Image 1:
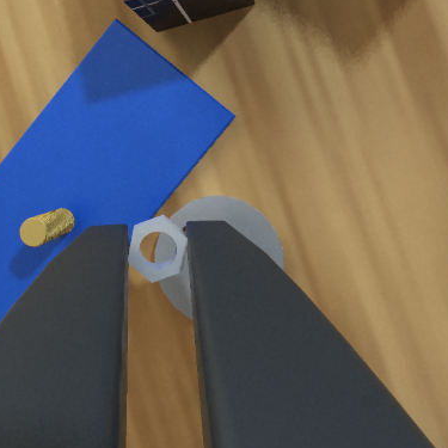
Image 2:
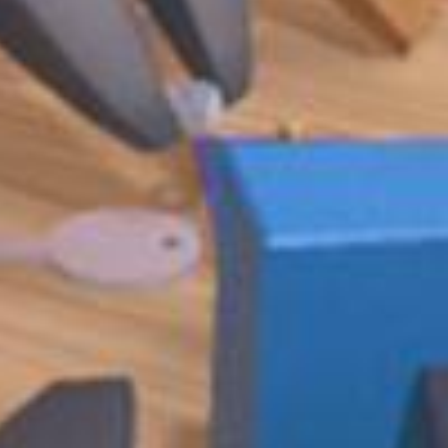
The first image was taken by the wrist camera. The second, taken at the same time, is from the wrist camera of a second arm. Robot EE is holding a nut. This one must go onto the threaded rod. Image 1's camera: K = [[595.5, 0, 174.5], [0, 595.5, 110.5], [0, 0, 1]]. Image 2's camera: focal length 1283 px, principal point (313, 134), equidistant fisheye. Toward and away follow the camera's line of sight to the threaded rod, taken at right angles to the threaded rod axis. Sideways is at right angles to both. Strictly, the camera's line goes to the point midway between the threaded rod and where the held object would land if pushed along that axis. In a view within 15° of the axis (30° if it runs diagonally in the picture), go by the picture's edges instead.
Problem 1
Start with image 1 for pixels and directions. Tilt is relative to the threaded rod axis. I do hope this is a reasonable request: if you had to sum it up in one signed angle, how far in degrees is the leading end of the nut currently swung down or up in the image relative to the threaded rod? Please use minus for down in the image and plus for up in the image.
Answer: +6°
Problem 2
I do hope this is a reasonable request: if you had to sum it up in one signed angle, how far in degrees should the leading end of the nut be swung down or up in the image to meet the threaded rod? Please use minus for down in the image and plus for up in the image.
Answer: -6°
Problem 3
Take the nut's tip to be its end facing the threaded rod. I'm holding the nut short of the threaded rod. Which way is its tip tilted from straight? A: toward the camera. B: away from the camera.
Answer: B
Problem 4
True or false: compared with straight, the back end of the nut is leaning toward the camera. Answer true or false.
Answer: true
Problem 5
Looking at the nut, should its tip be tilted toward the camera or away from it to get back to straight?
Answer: toward
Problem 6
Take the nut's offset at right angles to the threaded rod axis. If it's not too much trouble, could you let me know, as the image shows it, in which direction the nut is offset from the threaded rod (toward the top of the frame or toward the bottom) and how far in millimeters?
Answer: Toward the bottom of the frame, 13.4 mm
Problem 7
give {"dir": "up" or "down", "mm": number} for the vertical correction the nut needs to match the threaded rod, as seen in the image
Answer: {"dir": "up", "mm": 13.4}
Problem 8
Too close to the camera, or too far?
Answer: Too close.
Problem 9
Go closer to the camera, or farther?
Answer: Farther.
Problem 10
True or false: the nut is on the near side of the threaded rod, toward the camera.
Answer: True
